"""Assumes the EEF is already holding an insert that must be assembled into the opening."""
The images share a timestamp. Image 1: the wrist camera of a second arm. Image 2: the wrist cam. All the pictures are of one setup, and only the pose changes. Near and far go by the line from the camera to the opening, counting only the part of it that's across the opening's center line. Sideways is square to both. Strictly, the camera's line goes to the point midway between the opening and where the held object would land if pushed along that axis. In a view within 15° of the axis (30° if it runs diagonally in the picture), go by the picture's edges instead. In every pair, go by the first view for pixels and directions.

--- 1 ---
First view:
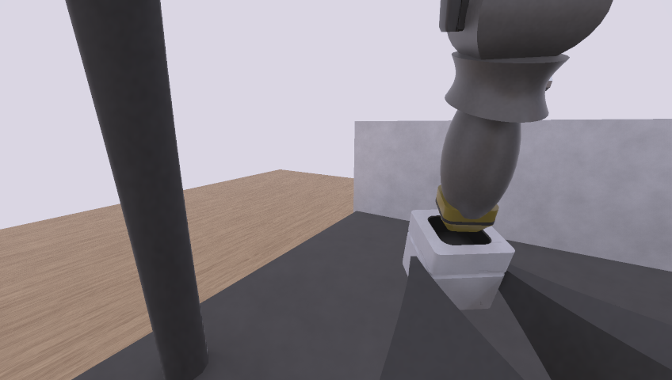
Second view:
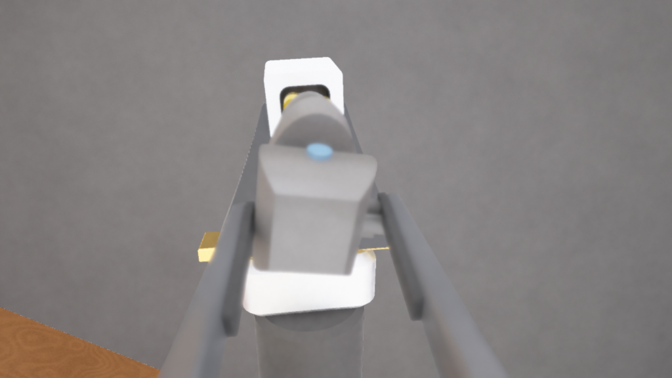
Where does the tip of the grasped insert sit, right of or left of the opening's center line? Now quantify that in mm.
right, 0.1 mm
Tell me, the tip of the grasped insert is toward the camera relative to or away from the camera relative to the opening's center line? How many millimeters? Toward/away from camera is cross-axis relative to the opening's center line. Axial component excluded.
toward, 0.1 mm
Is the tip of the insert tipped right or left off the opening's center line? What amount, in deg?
right, 2°
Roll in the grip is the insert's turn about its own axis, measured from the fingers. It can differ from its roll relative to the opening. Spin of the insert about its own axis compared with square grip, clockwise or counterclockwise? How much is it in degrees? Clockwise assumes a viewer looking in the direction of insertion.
clockwise, 11°
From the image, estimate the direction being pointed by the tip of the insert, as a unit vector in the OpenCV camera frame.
[0.06, 0.85, 0.53]

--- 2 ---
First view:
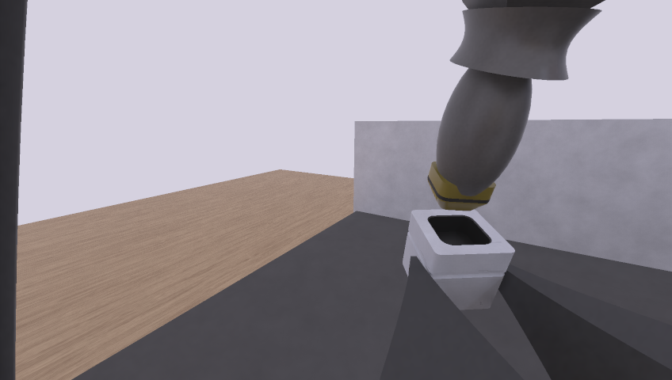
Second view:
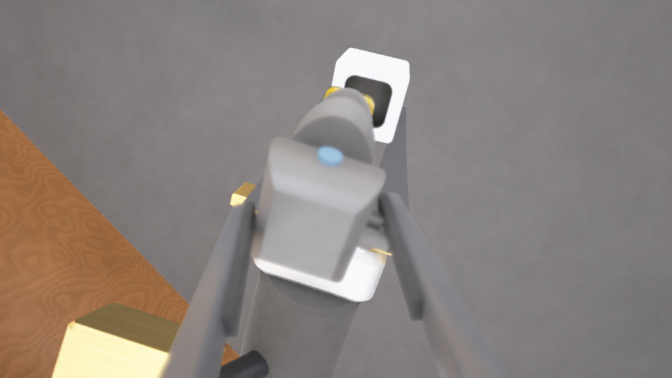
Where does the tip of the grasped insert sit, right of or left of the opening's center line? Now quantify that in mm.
left, 4.2 mm
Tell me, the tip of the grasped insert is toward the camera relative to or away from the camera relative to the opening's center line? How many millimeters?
toward, 2.8 mm
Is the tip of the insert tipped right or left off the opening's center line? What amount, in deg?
left, 4°
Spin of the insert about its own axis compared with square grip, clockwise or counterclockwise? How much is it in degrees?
clockwise, 17°
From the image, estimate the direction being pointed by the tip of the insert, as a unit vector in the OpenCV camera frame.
[-0.05, 0.84, 0.55]

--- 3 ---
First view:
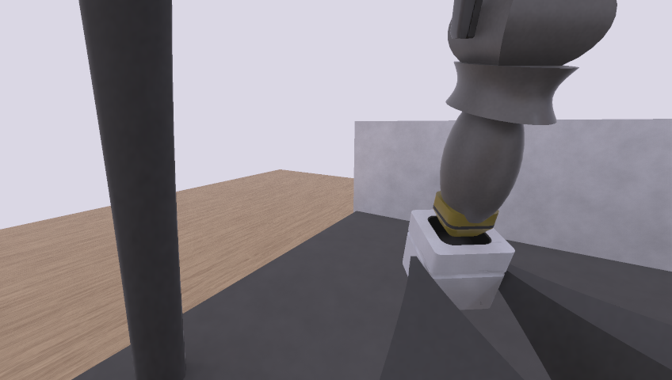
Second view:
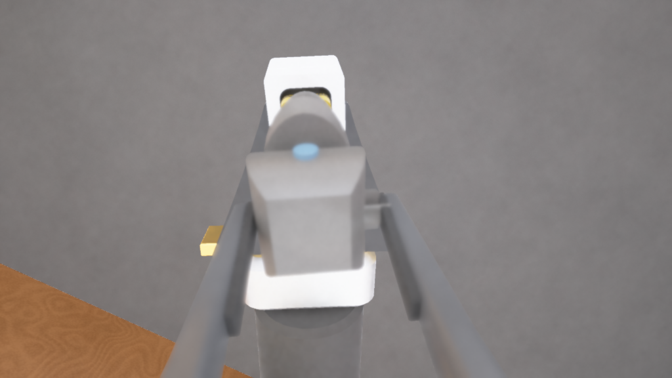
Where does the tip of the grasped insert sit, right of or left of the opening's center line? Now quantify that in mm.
0.0 mm
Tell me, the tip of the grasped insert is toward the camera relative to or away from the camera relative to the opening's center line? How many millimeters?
0.0 mm
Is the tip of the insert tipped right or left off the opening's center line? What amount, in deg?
0°
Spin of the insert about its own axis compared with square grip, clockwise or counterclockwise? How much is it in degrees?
0°
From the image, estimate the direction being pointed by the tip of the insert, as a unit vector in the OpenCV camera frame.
[-0.01, 0.88, 0.48]

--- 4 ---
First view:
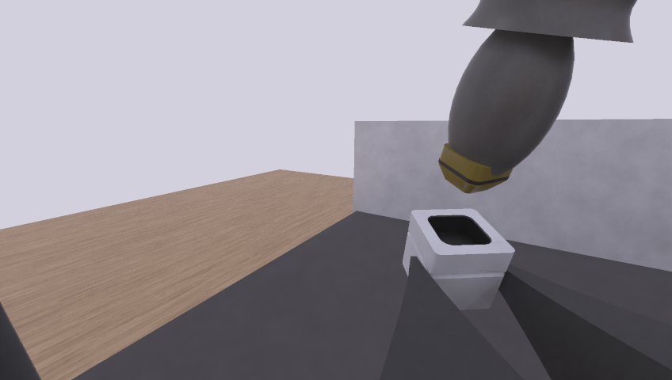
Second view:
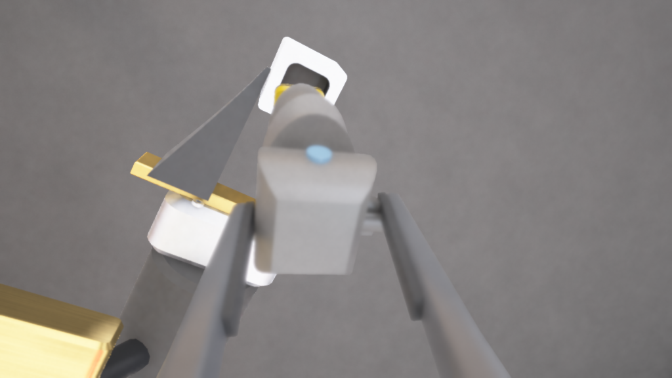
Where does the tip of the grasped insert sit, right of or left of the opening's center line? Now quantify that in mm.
left, 1.4 mm
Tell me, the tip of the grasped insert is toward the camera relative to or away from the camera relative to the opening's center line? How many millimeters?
toward, 2.5 mm
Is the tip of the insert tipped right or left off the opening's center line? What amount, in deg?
left, 7°
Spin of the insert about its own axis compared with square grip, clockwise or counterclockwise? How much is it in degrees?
clockwise, 10°
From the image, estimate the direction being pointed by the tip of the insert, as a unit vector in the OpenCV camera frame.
[-0.08, 0.82, 0.57]

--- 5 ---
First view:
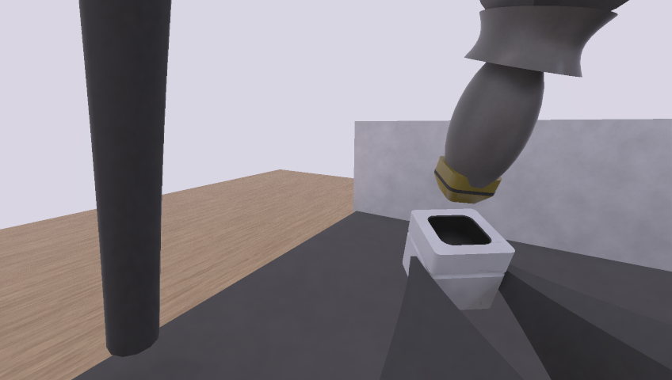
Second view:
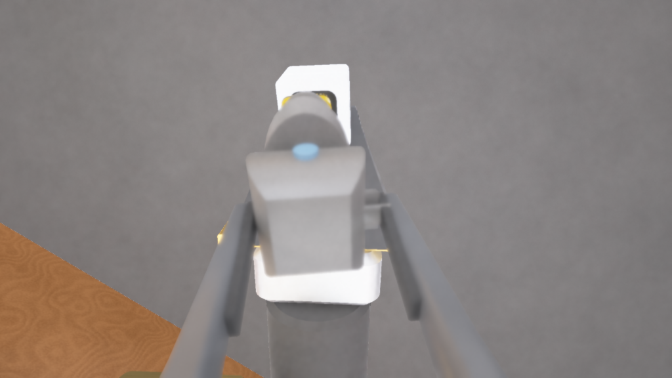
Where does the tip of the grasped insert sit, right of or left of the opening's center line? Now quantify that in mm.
left, 3.2 mm
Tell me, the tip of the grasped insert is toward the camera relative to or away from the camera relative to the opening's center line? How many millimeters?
away, 2.7 mm
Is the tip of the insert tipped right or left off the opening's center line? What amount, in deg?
left, 7°
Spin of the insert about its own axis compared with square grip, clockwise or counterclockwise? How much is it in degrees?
0°
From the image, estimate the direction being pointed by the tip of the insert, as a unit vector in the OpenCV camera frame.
[-0.12, 0.84, 0.52]

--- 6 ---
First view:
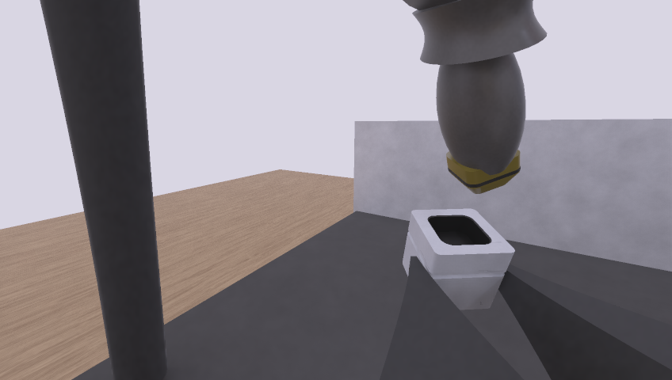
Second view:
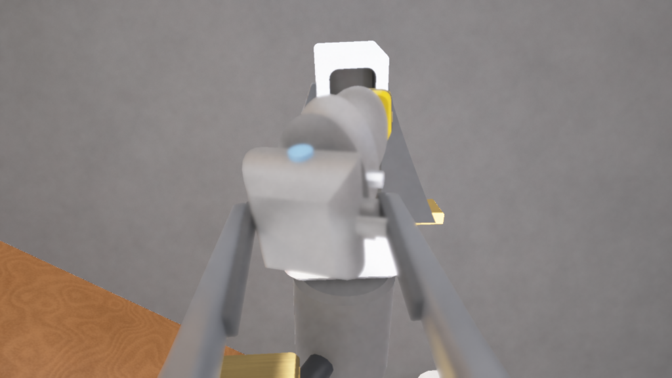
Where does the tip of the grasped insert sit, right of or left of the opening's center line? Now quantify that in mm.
right, 3.1 mm
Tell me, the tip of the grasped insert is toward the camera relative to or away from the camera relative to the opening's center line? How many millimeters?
away, 2.3 mm
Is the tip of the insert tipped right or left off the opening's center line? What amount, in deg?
right, 16°
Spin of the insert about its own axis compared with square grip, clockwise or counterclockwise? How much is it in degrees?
counterclockwise, 3°
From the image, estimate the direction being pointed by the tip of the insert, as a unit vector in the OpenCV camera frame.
[0.35, 0.79, 0.50]
